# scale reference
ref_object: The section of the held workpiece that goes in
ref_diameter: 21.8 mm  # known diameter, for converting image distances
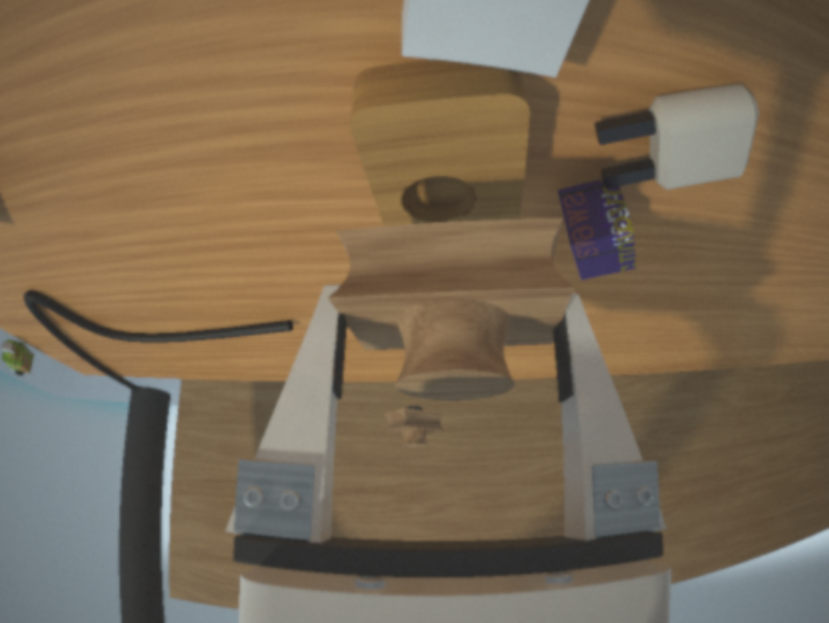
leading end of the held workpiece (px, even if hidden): x=452, y=238
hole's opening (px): x=438, y=200
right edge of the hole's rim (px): x=475, y=198
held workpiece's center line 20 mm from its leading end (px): x=453, y=304
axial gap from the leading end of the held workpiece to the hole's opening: 16 mm
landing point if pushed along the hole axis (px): x=448, y=194
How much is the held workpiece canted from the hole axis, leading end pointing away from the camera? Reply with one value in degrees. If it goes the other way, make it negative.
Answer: 0
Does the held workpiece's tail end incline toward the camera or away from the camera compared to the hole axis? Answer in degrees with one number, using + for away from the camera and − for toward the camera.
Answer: 0
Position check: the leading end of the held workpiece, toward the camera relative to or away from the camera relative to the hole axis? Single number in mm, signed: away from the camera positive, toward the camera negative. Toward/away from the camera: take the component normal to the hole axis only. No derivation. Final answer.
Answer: -3
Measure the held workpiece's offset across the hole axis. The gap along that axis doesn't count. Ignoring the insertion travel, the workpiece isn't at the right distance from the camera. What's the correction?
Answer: Move it farther from the camera.
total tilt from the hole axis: 2°
